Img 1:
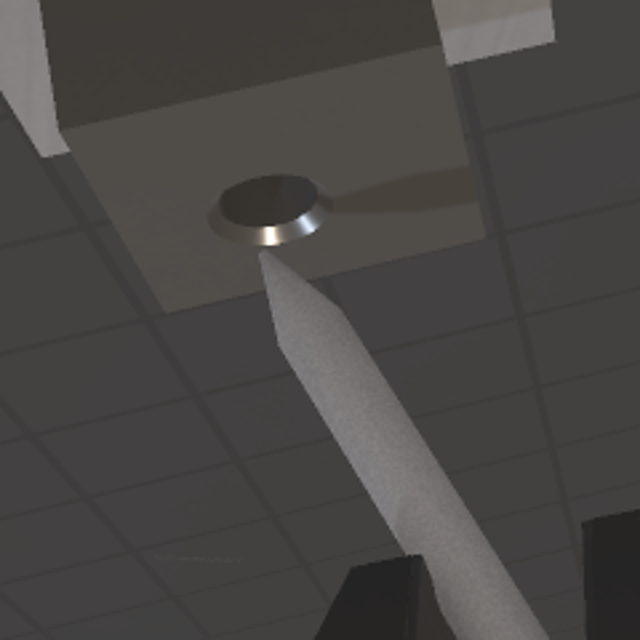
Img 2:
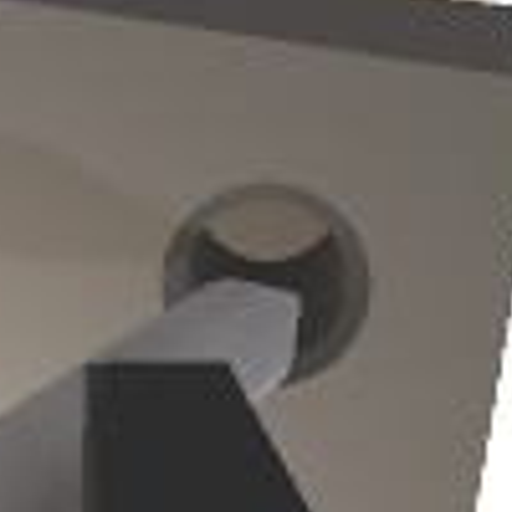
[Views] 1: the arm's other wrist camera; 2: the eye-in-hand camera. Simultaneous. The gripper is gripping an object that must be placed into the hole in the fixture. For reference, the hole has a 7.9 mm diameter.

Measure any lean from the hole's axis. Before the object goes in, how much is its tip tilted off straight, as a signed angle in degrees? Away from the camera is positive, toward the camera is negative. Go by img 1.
+5°
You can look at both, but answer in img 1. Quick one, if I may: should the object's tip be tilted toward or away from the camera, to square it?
Toward
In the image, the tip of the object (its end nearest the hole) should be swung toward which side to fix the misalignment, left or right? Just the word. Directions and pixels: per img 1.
right
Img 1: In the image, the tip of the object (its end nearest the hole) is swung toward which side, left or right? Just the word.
left
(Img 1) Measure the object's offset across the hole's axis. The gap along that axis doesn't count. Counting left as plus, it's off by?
1.2 mm
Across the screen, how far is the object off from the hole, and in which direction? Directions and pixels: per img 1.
1.2 mm to the left
